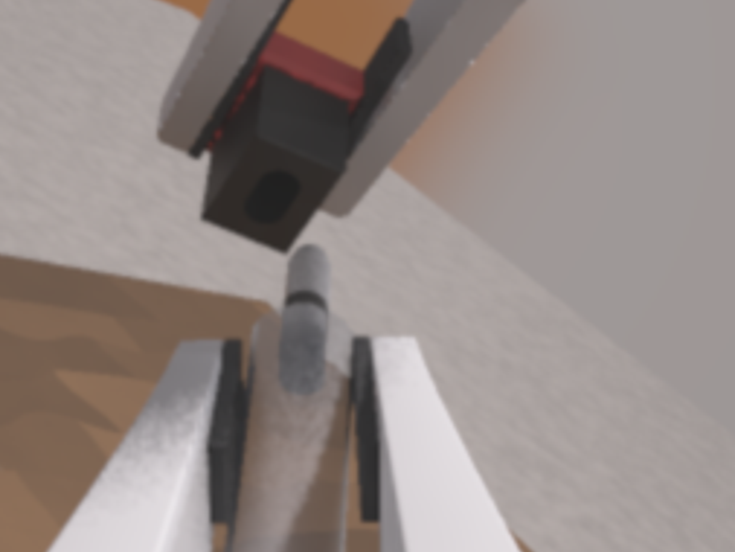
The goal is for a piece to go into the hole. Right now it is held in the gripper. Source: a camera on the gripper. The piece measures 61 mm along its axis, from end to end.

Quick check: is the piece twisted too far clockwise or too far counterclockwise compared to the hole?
counterclockwise
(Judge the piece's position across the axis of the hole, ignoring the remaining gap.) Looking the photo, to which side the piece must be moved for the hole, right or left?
Left
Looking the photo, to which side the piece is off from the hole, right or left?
Right
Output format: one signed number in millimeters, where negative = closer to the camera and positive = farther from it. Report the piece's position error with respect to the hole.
1
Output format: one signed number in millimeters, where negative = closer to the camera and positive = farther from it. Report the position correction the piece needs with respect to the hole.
-1
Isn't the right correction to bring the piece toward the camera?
Yes
